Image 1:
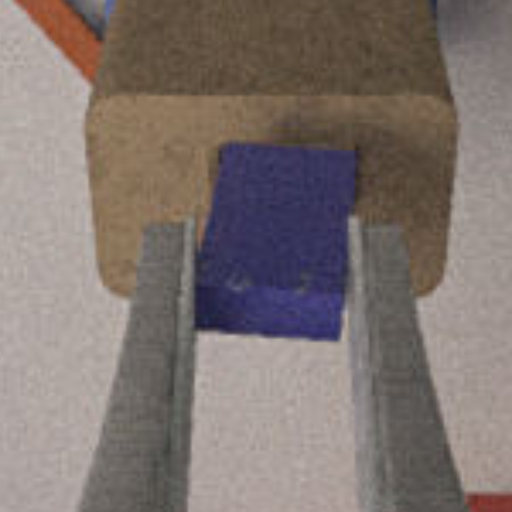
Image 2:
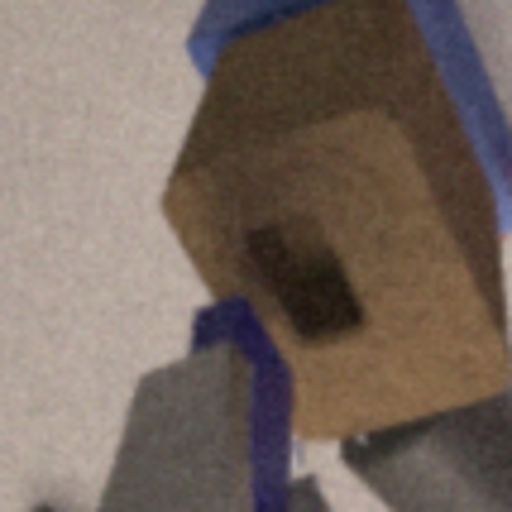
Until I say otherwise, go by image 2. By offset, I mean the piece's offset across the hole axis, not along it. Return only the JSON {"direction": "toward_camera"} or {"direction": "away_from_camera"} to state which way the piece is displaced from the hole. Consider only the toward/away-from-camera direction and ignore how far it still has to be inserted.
{"direction": "away_from_camera"}

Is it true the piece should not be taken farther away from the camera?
Yes

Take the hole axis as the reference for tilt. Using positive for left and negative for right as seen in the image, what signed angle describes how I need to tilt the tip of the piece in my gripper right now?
-5.2°

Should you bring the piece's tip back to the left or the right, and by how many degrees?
The right, 5.2°

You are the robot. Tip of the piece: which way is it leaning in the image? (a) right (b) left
b

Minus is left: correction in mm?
6 mm

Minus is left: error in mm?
-6 mm
